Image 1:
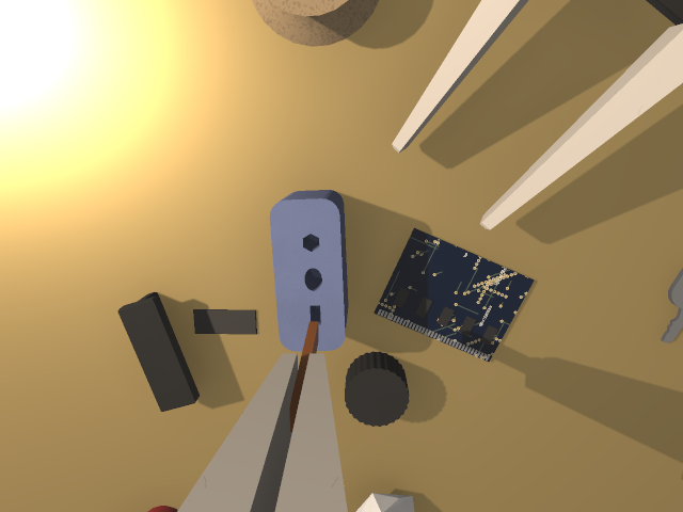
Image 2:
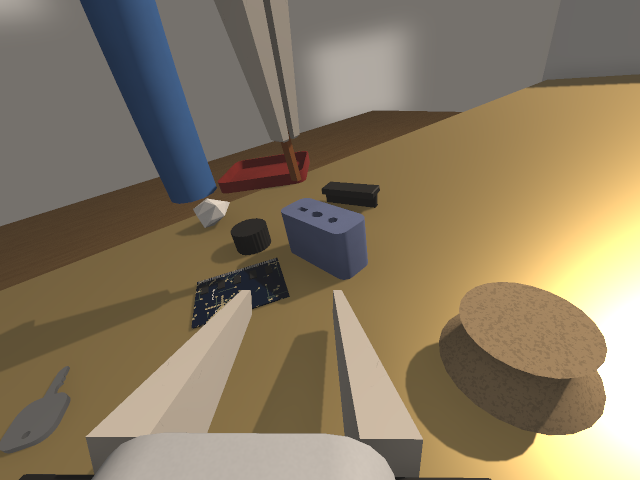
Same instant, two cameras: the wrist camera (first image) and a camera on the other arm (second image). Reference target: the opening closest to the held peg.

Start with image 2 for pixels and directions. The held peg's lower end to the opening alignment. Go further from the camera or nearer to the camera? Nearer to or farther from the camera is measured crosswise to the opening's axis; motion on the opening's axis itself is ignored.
further
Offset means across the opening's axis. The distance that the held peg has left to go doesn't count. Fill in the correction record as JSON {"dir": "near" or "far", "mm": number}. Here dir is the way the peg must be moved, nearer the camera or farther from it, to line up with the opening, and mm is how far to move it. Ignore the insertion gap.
{"dir": "far", "mm": 4}
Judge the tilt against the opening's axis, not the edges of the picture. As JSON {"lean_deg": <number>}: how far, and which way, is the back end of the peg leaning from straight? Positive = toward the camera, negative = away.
{"lean_deg": -5}
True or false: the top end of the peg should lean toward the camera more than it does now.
True
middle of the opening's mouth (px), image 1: [315, 315]
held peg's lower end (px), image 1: [314, 330]
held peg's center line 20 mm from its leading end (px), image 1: [309, 355]
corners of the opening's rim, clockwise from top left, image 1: [309, 305], [320, 305], [321, 324], [310, 324]
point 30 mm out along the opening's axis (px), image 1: [308, 339]
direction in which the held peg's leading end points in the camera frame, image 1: [0.05, -0.34, 0.94]
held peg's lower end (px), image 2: [296, 180]
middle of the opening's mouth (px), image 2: [302, 209]
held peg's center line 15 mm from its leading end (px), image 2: [291, 161]
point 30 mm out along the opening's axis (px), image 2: [295, 177]
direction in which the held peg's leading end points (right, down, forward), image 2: [0.24, 0.87, 0.43]
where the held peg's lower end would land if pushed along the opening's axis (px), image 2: [303, 211]
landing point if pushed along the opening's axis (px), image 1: [320, 308]
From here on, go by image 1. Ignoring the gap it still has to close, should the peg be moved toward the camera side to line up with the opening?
No
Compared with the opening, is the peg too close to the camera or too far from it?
Too close
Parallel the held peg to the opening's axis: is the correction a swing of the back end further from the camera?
no
